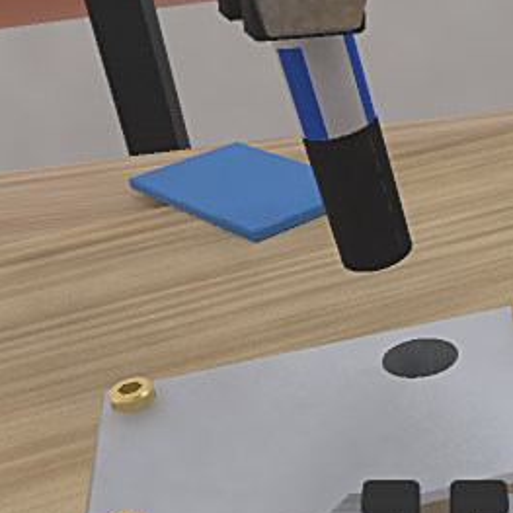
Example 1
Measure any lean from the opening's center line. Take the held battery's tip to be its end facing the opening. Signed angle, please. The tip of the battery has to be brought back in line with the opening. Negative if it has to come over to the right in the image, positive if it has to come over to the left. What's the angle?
7°
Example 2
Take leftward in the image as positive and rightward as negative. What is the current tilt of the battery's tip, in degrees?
-7°
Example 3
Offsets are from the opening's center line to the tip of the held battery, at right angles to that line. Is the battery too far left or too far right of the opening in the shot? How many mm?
Left, 3.9 mm
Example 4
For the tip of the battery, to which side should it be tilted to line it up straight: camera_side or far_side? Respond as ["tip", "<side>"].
["tip", "camera_side"]
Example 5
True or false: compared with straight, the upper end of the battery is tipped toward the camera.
True
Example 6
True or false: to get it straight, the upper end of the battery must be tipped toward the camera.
False
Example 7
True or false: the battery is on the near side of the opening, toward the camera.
False
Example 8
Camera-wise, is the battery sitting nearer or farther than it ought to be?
farther
